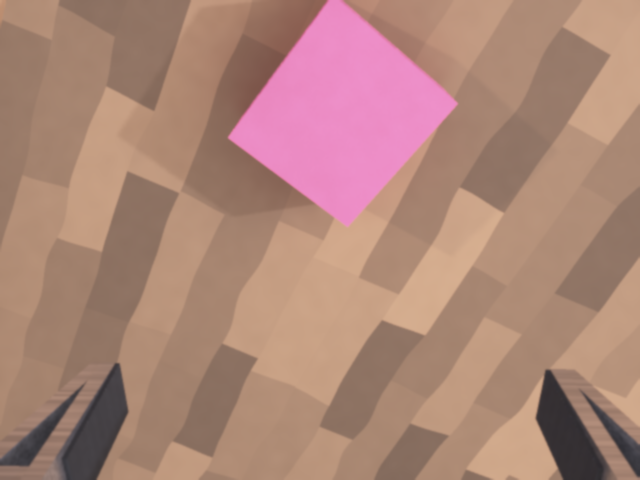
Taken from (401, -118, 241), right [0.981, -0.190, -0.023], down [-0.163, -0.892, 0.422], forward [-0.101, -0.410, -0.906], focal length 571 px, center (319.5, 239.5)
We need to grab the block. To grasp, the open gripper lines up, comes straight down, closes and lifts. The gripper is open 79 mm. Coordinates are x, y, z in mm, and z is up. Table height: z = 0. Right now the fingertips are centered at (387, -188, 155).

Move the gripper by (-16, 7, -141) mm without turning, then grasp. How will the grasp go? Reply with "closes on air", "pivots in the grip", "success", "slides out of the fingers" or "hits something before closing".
hits something before closing

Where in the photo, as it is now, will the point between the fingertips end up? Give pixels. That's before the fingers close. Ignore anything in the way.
(290, 156)

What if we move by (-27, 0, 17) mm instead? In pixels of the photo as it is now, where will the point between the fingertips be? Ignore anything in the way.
(173, 478)

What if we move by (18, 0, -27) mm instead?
(407, 301)

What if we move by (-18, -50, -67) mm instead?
(307, 382)

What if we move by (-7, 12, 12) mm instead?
(272, 390)
